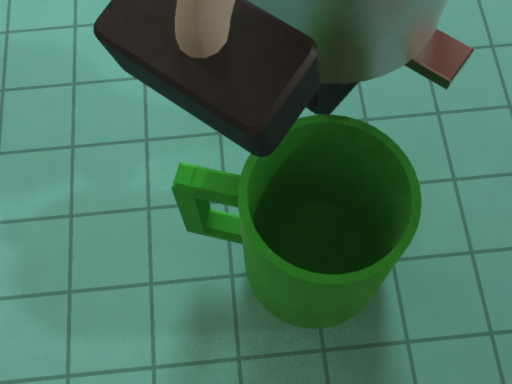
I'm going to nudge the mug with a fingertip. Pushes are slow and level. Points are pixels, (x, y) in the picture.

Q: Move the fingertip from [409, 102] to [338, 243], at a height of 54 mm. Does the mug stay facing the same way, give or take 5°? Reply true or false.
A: false
